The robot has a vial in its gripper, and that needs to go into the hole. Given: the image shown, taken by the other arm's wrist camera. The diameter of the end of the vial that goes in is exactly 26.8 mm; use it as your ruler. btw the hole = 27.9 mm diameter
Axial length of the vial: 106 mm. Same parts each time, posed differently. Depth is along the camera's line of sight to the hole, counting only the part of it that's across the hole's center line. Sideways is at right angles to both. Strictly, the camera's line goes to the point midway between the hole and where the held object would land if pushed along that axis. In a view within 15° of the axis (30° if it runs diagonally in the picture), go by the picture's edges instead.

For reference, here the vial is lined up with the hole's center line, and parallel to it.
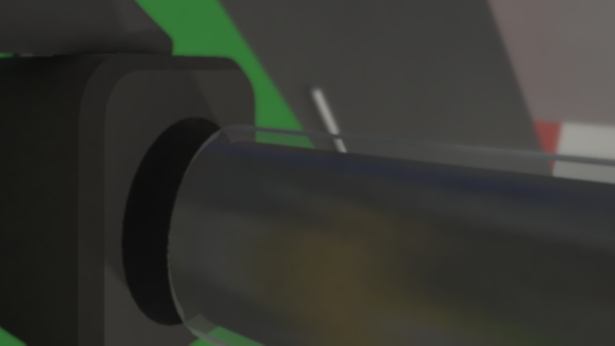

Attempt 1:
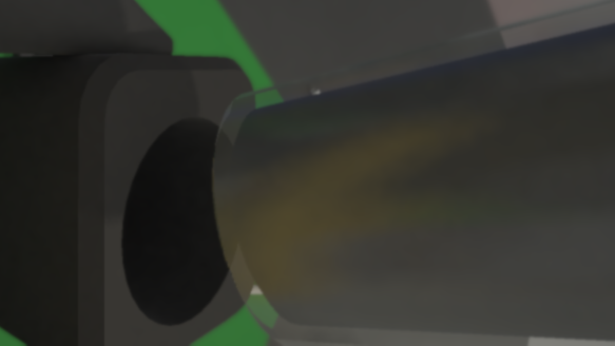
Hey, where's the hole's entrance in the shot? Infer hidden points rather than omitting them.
(191, 218)

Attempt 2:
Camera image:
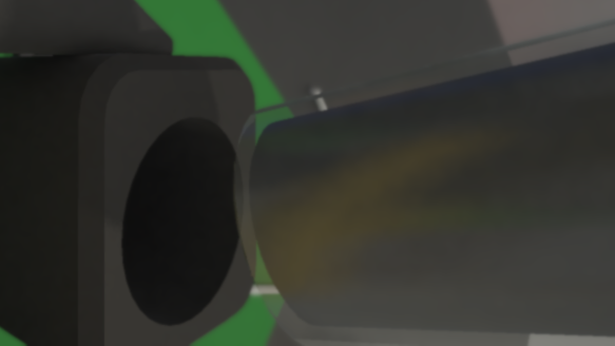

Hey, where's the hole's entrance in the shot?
(191, 218)

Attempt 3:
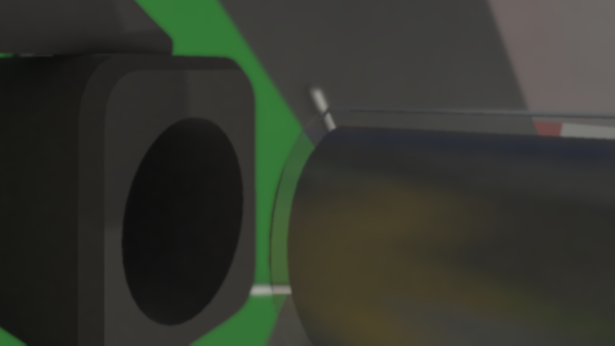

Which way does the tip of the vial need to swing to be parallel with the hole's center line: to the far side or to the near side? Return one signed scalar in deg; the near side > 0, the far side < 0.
3

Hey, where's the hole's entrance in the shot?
(191, 218)

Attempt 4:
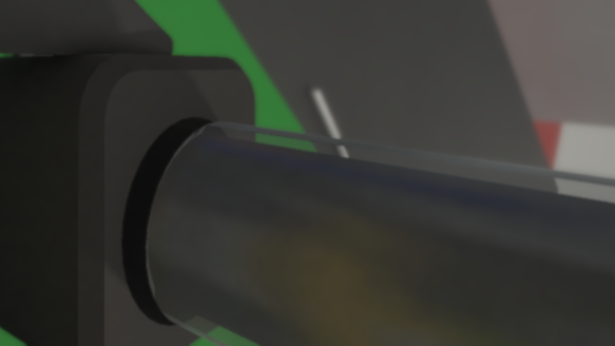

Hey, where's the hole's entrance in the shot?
(191, 218)

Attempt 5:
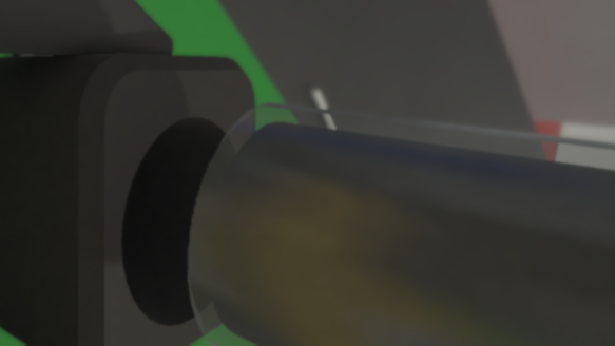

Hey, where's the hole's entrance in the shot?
(191, 218)

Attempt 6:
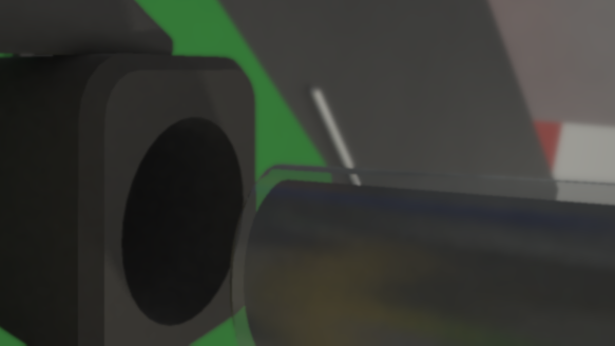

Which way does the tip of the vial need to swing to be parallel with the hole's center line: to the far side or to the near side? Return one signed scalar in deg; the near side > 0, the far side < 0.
-2

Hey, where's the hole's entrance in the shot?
(191, 218)

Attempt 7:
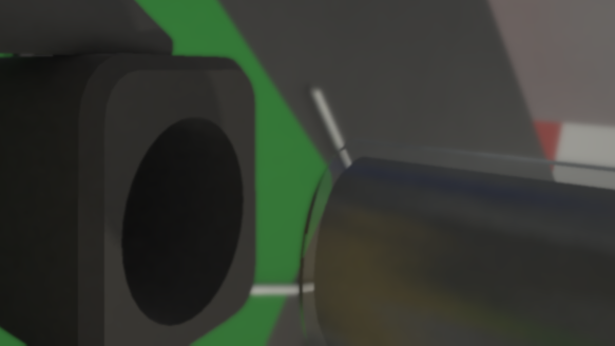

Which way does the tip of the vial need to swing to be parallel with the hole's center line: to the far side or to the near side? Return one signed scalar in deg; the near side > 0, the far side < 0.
0

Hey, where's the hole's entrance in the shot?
(191, 218)
